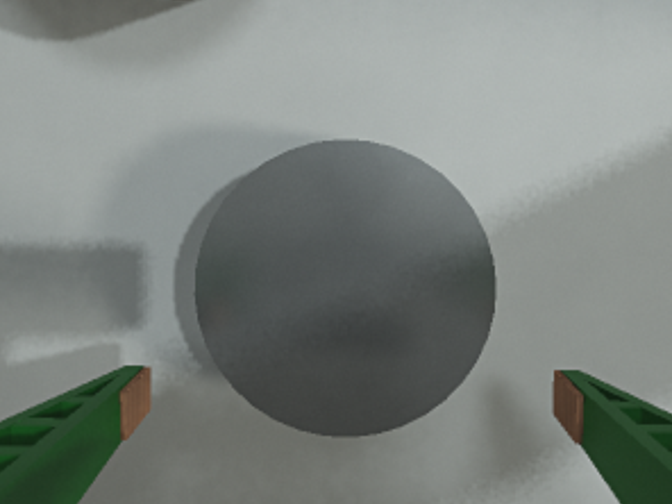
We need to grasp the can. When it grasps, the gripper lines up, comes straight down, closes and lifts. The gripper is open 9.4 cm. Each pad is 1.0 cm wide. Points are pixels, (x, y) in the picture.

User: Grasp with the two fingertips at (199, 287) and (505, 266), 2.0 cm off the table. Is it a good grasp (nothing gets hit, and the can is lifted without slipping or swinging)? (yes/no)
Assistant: yes
